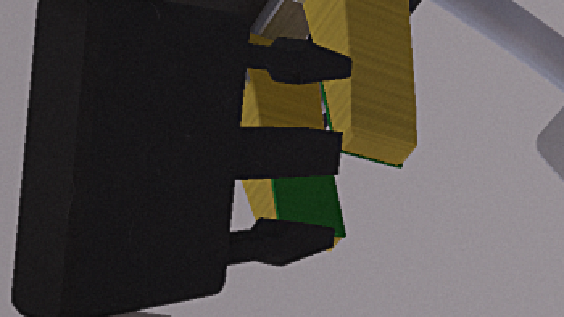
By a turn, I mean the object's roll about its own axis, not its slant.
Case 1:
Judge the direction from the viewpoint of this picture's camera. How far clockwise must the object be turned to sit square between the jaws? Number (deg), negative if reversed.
-6
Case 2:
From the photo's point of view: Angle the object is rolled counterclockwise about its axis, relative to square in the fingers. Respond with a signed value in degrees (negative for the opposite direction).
-6
